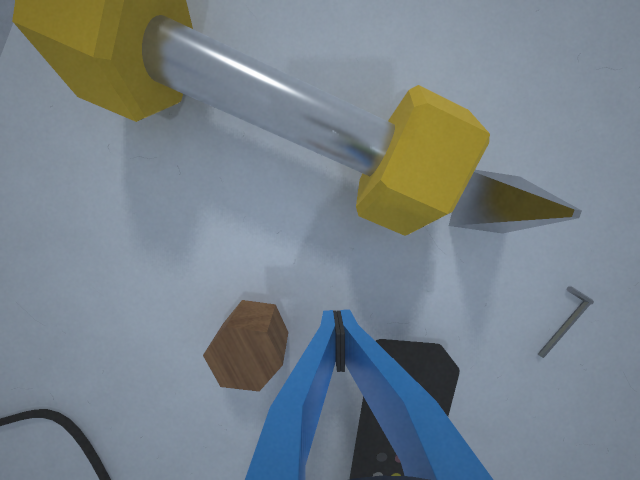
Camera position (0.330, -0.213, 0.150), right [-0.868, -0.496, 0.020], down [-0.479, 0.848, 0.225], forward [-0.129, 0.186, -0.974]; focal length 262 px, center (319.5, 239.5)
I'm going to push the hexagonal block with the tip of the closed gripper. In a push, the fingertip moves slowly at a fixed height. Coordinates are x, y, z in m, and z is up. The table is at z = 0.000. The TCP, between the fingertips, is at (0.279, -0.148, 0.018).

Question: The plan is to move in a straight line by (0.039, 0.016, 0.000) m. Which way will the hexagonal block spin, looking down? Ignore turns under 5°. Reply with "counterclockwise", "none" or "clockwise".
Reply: counterclockwise

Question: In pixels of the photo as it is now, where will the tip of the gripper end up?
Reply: (261, 319)

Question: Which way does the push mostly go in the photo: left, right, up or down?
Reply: left
